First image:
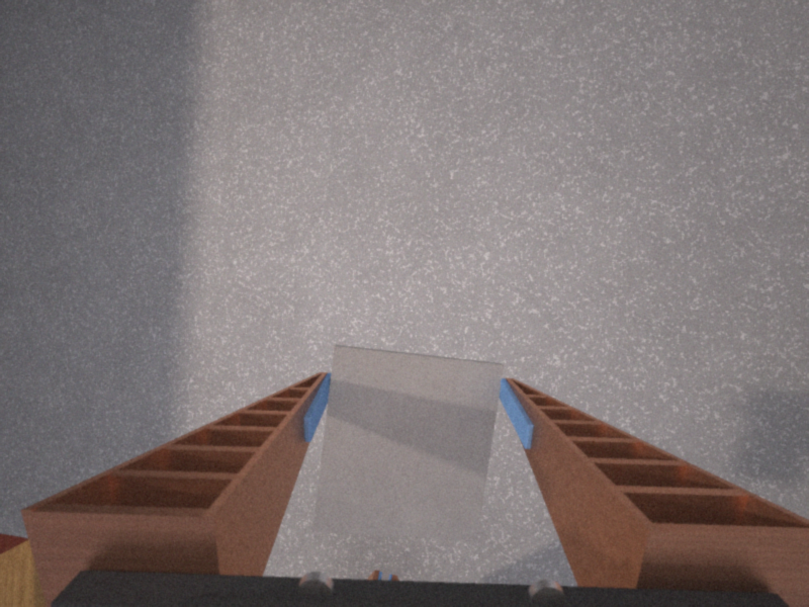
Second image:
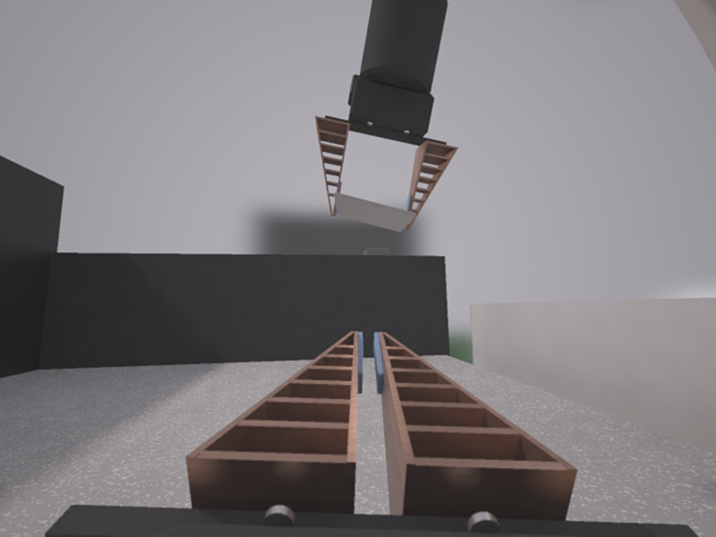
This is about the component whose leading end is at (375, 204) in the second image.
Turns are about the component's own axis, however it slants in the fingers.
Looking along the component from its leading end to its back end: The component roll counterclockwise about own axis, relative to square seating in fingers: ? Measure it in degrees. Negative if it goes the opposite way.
-5
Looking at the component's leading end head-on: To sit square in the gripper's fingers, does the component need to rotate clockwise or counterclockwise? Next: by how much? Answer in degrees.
5° counterclockwise
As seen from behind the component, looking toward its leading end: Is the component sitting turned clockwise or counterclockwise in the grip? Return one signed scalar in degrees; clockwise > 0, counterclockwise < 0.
-5
